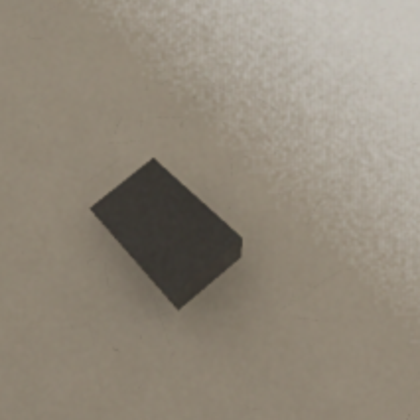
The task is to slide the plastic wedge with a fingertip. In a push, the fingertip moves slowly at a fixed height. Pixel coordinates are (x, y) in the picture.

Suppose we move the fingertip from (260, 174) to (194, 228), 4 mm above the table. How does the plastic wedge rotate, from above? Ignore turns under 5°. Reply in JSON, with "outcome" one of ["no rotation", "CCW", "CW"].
{"outcome": "no rotation"}
